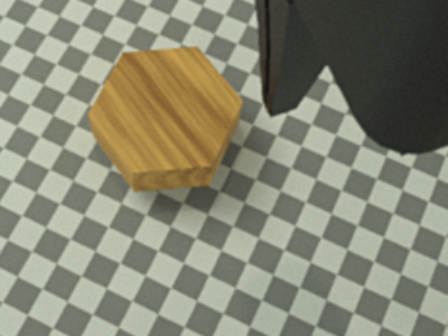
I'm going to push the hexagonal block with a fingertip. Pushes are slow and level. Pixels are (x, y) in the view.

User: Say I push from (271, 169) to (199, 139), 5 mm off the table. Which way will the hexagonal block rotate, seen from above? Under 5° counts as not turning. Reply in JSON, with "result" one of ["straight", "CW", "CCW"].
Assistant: {"result": "straight"}
